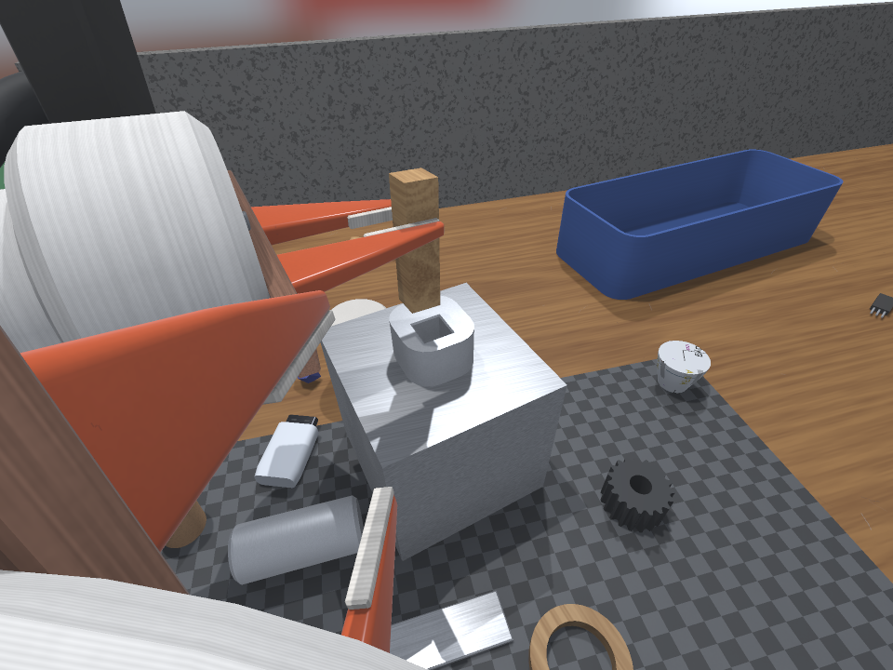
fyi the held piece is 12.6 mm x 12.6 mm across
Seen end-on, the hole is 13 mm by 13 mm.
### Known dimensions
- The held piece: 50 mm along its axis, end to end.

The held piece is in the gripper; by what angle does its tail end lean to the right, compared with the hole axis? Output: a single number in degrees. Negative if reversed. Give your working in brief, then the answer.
Leading end at [419, 302]
50 mm back along its center line: [413, 176]
If it were straight, that would be at [410, 181]
The difference has a component of 3.2 px to the right
At about 2.98 px/mm, that's 3.2 / 2.98 = 1.1 mm
Its tail end leans asin(1.1 / 50) = 1° that way, so its leading end points to the left
Answer: 1
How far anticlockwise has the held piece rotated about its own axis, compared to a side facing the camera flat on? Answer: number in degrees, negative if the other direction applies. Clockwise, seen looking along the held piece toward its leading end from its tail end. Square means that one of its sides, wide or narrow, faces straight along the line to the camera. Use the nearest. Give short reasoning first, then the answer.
Across its leading end, its midline runs from [405, 306] to [433, 298]
Square to the camera, that would run from [404, 302] to [434, 301]
So it's rolled about 25° anticlockwise
Answer: 25
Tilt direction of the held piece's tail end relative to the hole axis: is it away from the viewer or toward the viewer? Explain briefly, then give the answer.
If it were straight, the held piece would be seen about 53° from end-on
It's seen about 58° from end-on
Its tail end leans 58 - 53 = 5° away from the viewer, so its leading end points toward the viewer
Answer: Away
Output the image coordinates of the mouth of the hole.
[432, 328]
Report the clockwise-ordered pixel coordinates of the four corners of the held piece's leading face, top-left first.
[398, 299], [426, 291], [440, 305], [412, 313]
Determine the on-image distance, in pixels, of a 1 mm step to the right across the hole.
2.3
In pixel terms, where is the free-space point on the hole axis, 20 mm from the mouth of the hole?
[430, 290]
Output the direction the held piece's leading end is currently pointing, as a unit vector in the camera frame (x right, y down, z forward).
[0.00, 0.80, 0.60]
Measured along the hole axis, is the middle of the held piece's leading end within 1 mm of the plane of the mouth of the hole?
No
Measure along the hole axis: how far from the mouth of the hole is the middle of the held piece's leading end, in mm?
14.1 mm
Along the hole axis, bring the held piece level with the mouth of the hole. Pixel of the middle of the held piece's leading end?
[421, 328]
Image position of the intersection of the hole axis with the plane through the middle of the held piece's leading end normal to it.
[430, 301]
